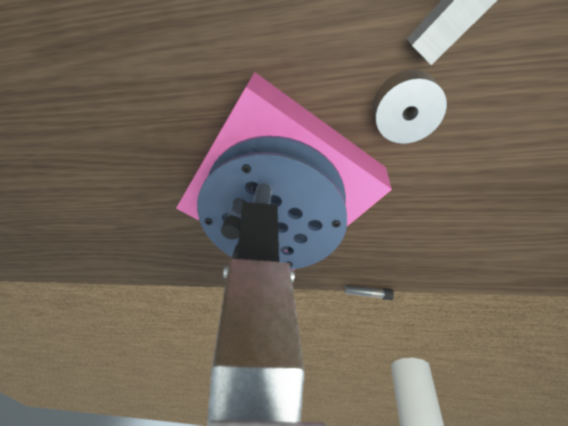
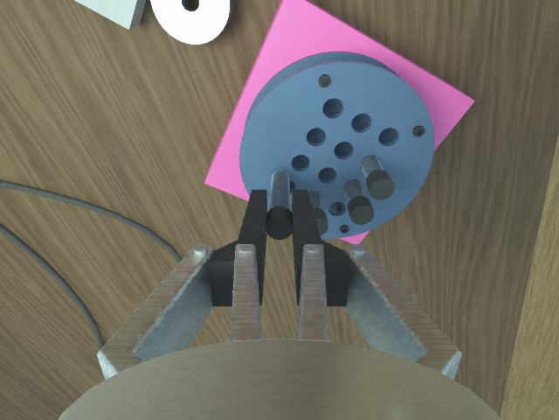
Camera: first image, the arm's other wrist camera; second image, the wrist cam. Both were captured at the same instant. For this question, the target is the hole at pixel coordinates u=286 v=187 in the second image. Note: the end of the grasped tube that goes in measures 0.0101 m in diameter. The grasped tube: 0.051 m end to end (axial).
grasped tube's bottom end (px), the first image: (264, 187)
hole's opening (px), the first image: (252, 188)
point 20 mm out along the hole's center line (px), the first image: (246, 207)
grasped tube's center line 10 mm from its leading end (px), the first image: (262, 196)
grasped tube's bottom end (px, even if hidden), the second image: (280, 176)
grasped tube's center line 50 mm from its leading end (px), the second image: (279, 227)
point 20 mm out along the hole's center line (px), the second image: (287, 206)
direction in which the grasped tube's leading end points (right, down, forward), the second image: [0.01, -0.54, 0.84]
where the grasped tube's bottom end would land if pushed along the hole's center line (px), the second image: (280, 175)
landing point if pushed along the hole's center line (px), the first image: (265, 185)
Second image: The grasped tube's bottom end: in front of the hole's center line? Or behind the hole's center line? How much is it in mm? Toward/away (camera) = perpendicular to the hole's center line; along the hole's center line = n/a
in front, 8 mm
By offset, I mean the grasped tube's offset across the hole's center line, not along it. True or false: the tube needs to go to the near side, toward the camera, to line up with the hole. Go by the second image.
False
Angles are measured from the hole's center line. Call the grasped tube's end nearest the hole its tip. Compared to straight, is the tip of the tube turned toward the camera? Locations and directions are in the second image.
No
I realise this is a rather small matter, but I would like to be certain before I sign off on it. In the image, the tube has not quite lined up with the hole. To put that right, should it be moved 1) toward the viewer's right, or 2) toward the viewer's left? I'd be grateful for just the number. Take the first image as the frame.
2
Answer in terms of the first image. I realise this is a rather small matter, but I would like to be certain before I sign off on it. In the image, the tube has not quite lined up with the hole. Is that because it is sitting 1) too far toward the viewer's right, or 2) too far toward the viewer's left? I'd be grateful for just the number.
1
